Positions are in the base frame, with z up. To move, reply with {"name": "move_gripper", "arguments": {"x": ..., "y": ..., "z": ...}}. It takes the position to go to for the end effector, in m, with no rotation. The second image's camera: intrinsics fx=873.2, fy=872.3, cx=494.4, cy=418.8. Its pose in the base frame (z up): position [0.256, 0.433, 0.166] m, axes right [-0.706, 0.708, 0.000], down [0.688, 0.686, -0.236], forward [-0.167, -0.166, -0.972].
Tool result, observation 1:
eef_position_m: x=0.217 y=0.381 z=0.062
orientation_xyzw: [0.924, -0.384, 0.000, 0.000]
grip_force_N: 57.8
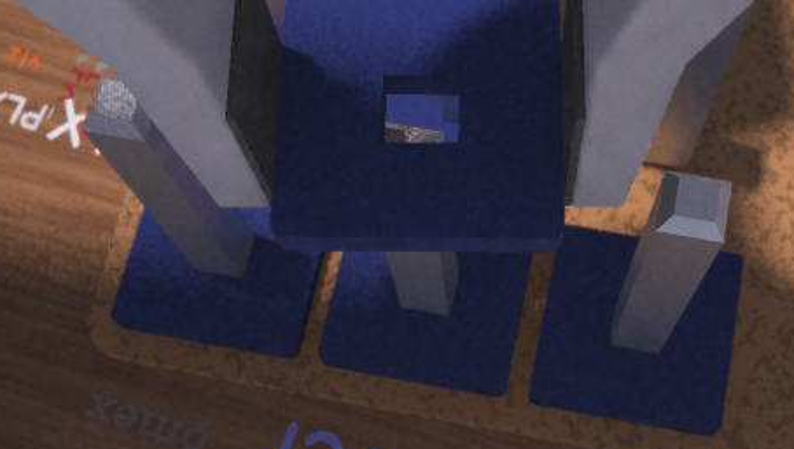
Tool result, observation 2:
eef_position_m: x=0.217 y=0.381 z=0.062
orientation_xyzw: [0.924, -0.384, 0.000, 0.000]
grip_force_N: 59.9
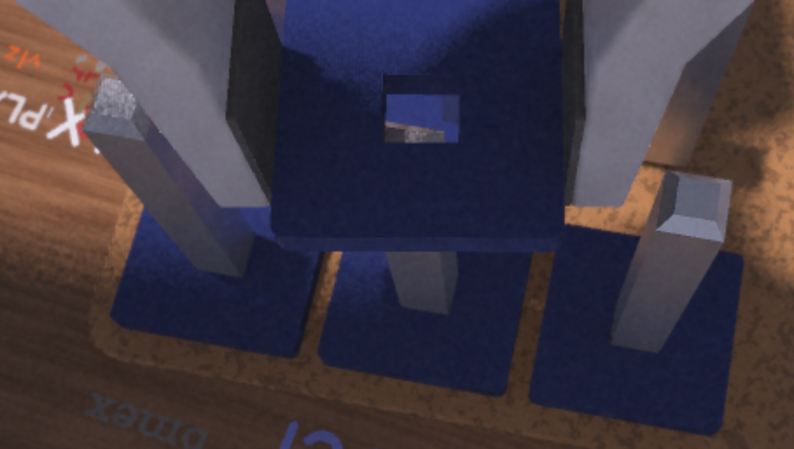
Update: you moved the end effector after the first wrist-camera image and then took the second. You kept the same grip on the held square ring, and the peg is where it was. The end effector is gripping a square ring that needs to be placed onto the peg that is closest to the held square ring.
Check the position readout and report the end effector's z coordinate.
0.062 m
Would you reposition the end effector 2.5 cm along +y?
{"name": "move_gripper", "arguments": {"x": 0.217, "y": 0.406, "z": 0.062}}
